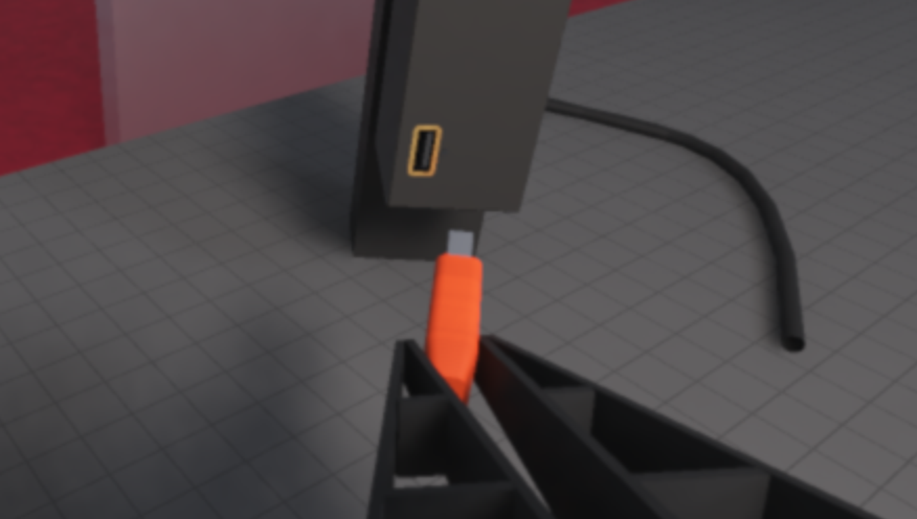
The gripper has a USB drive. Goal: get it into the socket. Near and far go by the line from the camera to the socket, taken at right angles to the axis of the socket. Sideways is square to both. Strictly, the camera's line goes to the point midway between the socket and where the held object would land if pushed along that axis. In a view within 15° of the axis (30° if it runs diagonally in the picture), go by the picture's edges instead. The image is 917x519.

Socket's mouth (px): [424, 151]
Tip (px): [457, 256]
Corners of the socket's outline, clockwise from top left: [418, 129], [437, 129], [430, 172], [411, 171]
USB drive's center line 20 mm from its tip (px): [451, 317]
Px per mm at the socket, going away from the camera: 3.4
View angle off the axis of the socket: 27°
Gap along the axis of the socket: 58.9 mm
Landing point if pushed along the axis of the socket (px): [421, 130]
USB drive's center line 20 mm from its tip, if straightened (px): [475, 317]
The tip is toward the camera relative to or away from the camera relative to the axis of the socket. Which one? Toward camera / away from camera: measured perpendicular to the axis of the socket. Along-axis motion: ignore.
Toward
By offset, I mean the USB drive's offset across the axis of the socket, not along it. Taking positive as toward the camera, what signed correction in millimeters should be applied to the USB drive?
-5.9 mm
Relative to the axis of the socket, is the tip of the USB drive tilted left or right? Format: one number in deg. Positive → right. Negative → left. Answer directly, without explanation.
11
